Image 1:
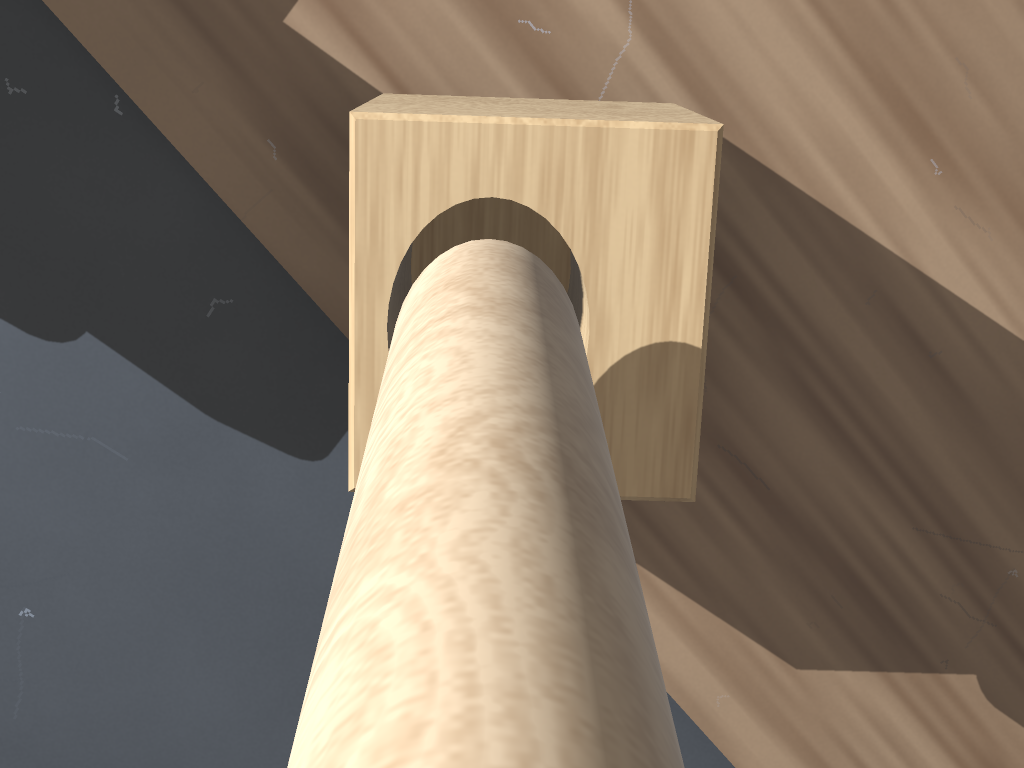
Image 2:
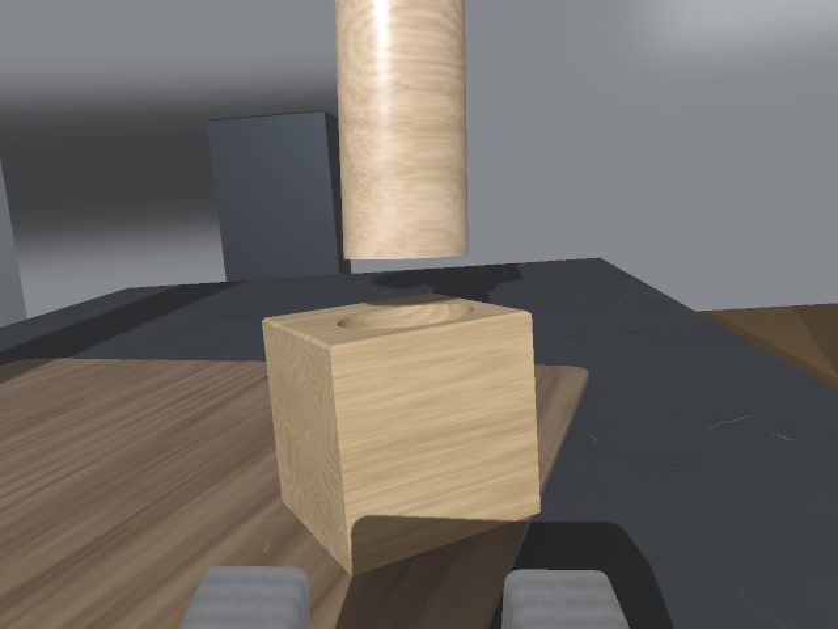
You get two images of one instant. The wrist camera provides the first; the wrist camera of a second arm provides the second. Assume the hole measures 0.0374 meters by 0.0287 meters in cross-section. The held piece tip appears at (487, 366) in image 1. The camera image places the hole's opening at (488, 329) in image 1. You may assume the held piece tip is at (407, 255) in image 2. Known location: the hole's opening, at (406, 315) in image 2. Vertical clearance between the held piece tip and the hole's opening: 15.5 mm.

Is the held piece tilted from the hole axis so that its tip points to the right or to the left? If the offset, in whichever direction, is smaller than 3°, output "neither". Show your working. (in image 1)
Tip at (487, 366)
50 mm back along its center line: (486, 528)
If it were straight, that would be at (482, 498)
The difference has a component of 4.5 px to the right
At about 10.66 px/mm, that's 4.5 / 10.66 = 0.4 mm
Its back end leans asin(0.4 / 50) = 0° that way
Answer: neither

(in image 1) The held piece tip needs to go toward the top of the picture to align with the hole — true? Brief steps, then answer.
Tip at (487, 366), hole at (488, 329)
Gap along the axis ≈ 15.5 mm
Pushed straight in, it lands at (488, 339)
Its miss has a component of 9.7 px toward the bottom of the picture
Scale that way ≈ 6.88 px/mm
Offset = 9.7 / 6.88 = 1.4 mm
Answer: yes

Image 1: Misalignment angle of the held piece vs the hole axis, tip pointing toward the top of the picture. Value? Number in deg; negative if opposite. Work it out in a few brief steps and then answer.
Tip at (487, 366)
50 mm back along its center line: (486, 528)
If it were straight, that would be at (482, 498)
The difference has a component of 30.2 px toward the bottom of the picture
At about 10.01 px/mm, that's 30.2 / 10.01 = 3.0 mm
Its back end leans asin(3.0 / 50) = 3° that way, so its tip points toward the top of the picture
Answer: +3

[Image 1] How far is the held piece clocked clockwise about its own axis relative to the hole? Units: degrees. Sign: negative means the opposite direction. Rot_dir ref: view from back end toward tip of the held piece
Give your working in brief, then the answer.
Across its tip, its midline runs from (391, 365) to (582, 367)
Matched to the hole, that would run from (391, 363) to (582, 369)
So it's rolled about 1° anticlockwise
Answer: -1

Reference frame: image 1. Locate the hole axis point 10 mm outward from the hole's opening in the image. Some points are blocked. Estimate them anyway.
(487, 346)

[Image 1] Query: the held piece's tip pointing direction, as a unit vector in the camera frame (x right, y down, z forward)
[-0.01, -0.32, 0.95]

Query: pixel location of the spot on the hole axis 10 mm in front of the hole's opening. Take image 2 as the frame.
(404, 277)

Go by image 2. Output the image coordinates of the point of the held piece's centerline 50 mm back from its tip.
(401, 53)

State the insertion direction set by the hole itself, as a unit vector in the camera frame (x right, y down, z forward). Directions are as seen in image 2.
[0.07, 0.98, 0.18]

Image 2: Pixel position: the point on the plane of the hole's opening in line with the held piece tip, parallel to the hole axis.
(411, 315)
